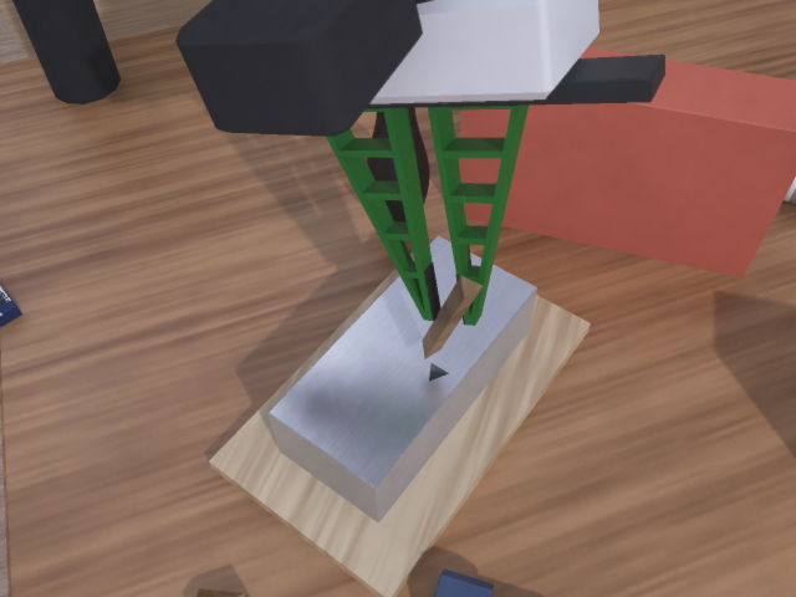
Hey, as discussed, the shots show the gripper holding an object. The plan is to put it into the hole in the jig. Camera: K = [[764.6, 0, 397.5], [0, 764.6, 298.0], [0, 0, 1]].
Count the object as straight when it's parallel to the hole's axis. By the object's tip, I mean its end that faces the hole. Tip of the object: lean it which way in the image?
Right
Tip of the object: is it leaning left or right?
Left.
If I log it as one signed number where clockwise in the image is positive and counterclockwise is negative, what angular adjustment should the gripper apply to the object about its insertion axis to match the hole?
15°
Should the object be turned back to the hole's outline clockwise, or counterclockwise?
clockwise
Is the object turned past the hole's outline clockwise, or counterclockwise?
counterclockwise
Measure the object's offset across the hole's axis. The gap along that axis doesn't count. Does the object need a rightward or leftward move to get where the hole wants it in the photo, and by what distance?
Rightward, 2.8 mm
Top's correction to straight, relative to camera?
12° away from the camera.
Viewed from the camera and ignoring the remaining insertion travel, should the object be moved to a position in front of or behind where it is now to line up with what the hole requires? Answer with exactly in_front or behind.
in_front
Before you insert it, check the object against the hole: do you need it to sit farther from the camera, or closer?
Closer
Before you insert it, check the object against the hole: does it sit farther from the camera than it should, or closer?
Farther
